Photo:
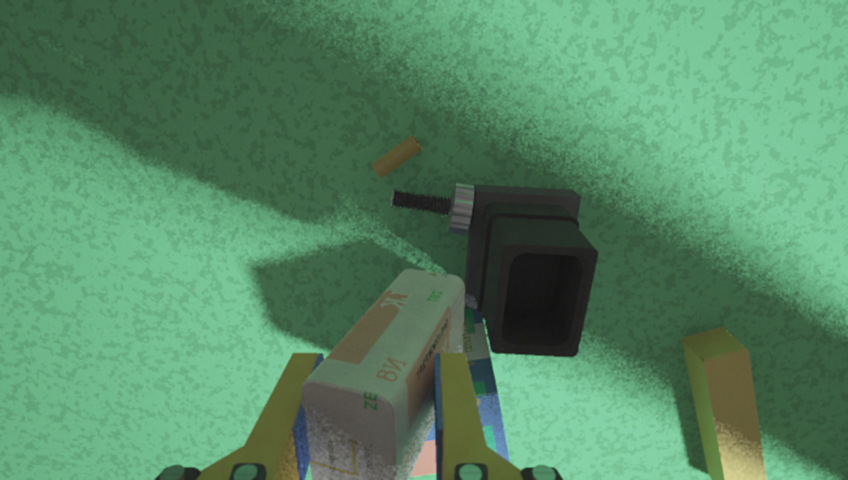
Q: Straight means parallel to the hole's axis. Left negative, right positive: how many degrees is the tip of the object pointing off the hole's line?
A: 17°
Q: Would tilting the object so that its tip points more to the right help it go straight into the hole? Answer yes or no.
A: no
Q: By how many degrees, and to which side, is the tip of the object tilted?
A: 17° to the right
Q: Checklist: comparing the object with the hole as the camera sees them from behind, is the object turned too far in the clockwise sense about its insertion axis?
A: No
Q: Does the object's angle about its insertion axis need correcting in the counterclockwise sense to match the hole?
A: No.
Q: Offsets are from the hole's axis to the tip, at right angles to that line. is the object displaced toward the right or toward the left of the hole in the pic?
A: toward the left
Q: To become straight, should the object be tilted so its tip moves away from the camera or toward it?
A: It should be tilted so its tip moves toward the camera.
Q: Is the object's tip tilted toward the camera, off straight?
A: No.
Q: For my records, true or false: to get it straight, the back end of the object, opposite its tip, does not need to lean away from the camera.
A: False
